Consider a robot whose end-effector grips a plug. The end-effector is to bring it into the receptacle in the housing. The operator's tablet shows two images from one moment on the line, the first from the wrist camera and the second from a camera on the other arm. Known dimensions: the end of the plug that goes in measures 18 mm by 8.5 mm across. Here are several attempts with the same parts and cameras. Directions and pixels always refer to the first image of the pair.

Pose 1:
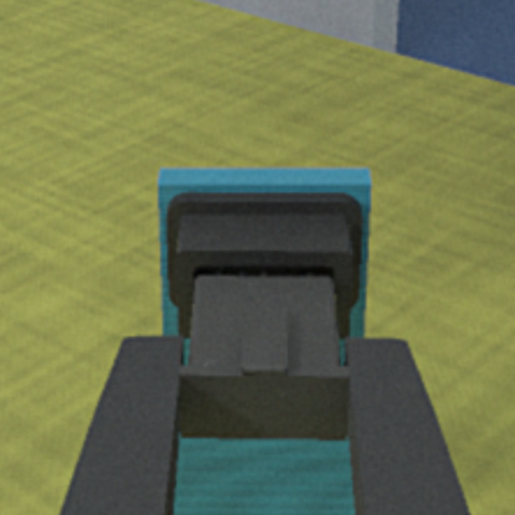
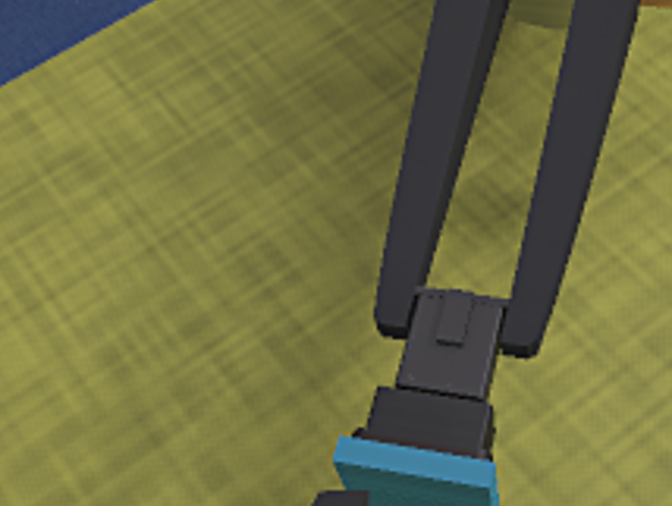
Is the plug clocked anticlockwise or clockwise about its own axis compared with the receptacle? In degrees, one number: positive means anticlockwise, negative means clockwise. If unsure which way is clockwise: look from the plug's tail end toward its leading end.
0

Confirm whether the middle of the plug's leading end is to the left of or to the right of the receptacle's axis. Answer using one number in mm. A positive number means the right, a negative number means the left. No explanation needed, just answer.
0.0

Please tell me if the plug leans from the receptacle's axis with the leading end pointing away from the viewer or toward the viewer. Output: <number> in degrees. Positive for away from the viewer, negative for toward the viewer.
0

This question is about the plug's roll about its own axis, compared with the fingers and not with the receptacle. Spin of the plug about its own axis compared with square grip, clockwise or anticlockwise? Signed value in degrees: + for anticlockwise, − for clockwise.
0

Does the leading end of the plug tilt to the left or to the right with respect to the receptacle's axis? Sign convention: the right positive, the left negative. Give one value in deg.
0
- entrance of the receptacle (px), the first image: (264, 295)
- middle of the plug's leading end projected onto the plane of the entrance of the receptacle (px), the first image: (264, 295)
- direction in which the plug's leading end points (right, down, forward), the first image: [0.04, -0.45, 0.89]
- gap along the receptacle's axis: 1.9 mm

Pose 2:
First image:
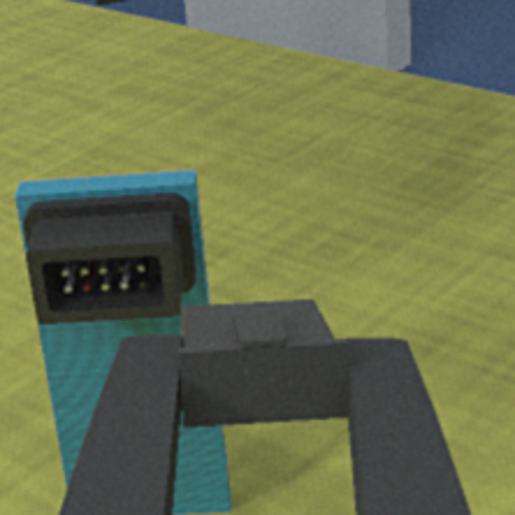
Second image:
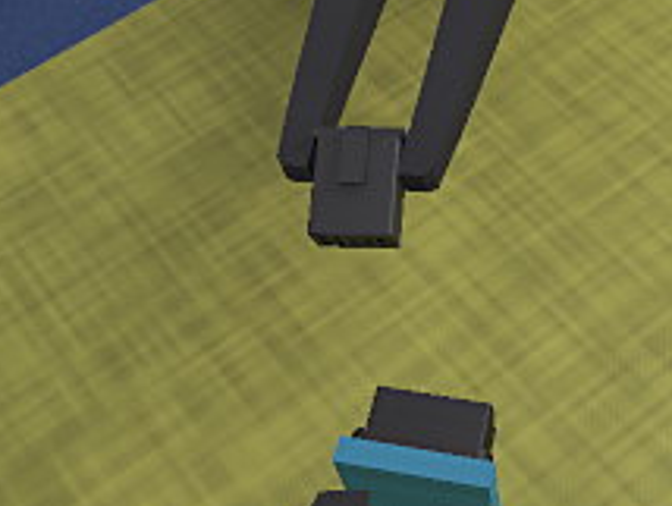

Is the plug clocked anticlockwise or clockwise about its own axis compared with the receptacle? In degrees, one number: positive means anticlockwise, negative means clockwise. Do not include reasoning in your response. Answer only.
-3

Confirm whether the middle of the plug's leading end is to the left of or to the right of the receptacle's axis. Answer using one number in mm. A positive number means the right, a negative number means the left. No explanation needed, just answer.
21.6

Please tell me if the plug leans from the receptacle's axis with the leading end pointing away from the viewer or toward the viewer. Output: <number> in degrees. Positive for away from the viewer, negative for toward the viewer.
18

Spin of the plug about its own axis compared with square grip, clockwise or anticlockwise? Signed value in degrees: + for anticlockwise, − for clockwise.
3

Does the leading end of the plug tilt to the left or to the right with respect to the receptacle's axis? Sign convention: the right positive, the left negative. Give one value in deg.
-3
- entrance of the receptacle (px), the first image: (103, 284)
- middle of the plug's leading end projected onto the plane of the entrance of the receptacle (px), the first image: (251, 224)
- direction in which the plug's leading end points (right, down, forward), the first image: [-0.05, -0.16, 0.99]
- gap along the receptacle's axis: 30.6 mm

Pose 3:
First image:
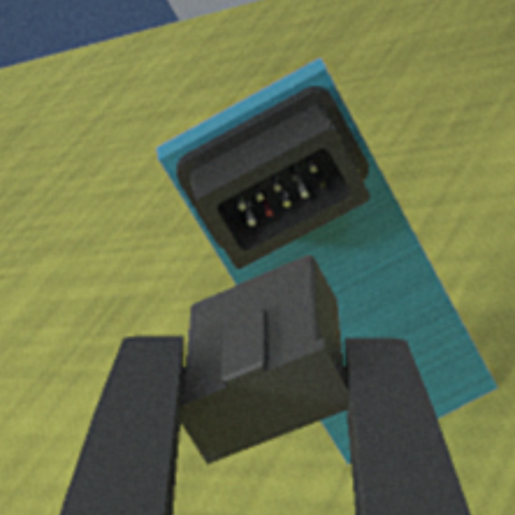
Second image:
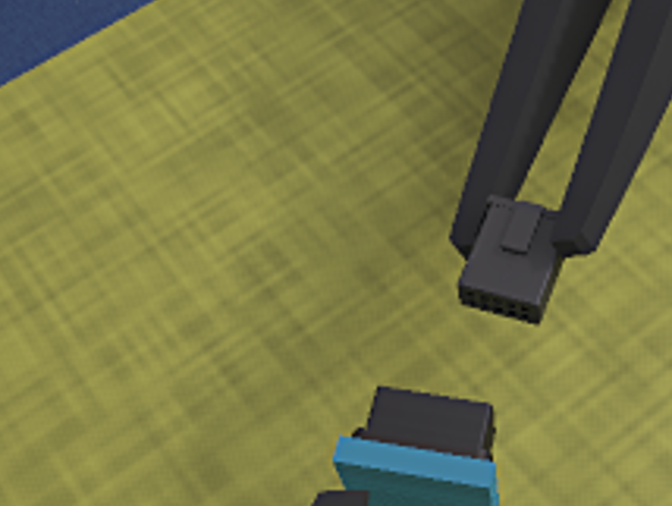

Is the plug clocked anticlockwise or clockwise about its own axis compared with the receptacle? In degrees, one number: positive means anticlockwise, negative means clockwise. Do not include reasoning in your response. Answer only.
-1

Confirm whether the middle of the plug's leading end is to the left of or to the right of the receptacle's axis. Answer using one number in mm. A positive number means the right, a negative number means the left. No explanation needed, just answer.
-7.1

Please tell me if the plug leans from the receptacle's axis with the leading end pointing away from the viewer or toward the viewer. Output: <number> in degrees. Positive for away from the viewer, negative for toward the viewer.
0

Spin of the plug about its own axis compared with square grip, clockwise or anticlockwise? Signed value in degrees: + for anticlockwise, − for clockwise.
27

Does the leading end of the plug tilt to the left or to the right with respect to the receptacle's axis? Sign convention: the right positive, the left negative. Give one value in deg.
8
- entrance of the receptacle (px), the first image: (283, 200)
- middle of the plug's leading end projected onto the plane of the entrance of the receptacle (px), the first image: (240, 220)
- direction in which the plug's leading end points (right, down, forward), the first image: [0.04, -0.45, 0.89]
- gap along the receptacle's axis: 25.7 mm

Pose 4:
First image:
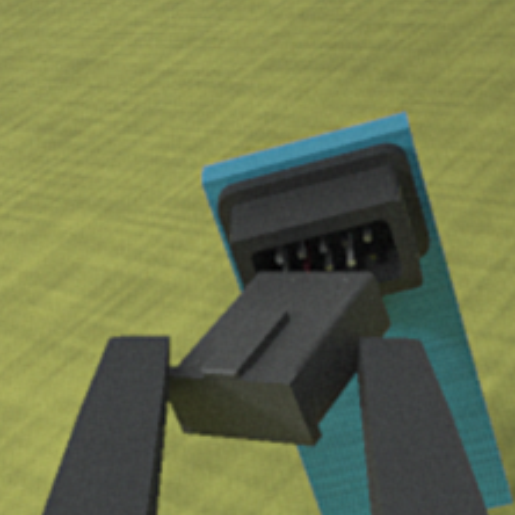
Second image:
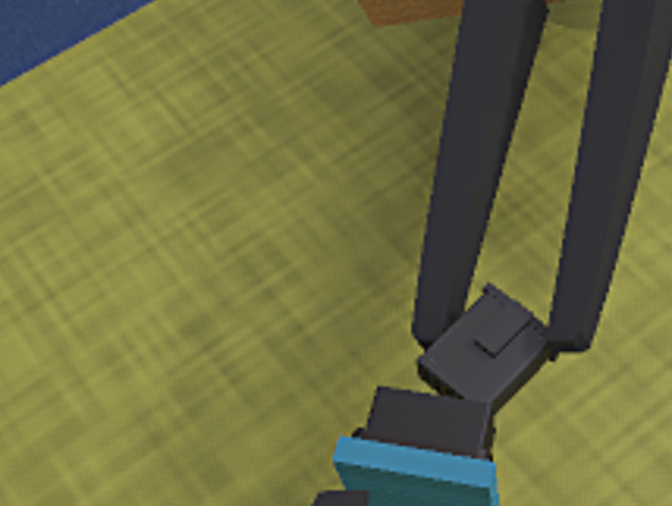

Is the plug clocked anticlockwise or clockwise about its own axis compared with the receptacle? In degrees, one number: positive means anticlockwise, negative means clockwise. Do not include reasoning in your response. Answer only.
3

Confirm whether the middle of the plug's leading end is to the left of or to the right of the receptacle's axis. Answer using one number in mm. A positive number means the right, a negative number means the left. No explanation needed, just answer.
-0.7

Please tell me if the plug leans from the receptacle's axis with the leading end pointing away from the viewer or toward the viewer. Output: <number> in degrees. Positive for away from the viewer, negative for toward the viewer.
-6

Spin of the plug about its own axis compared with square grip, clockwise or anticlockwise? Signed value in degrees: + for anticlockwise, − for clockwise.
22

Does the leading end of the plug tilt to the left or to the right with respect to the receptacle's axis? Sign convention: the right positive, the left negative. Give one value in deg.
30
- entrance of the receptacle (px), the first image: (326, 264)
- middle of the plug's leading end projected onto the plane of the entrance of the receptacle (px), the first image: (322, 279)
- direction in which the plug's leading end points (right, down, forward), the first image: [0.52, -0.52, 0.68]
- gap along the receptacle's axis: 4.7 mm

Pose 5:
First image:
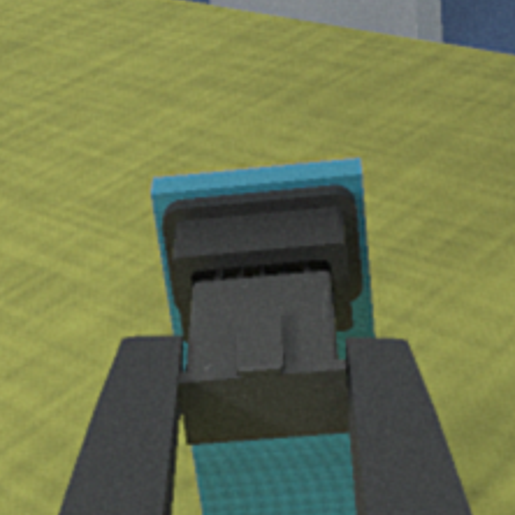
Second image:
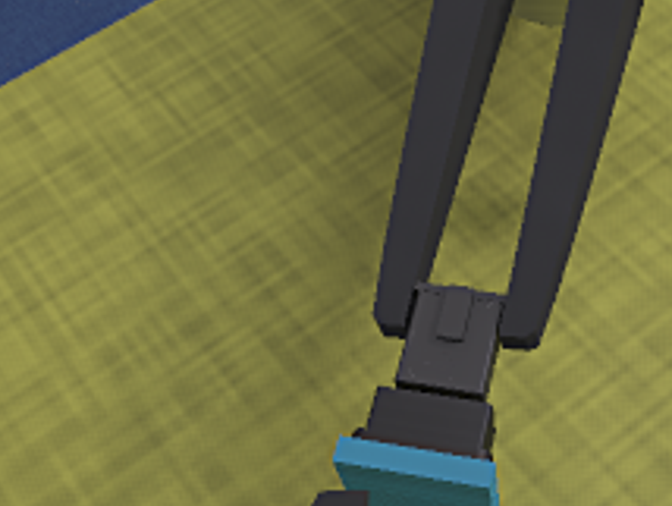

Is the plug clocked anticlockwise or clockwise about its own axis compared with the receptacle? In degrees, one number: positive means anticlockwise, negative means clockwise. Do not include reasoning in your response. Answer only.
0

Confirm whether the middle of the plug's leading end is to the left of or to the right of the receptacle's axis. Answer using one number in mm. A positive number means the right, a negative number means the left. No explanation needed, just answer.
0.1

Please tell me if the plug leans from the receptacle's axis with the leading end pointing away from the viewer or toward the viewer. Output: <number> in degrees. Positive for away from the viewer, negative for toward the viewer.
0

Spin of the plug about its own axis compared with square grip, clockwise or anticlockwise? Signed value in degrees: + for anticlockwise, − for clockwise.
6

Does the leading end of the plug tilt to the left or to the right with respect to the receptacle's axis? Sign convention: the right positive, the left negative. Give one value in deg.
0
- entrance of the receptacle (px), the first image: (263, 294)
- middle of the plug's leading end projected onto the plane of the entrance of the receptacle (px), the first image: (264, 292)
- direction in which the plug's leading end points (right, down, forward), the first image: [0.04, -0.45, 0.89]
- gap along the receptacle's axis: 2.7 mm
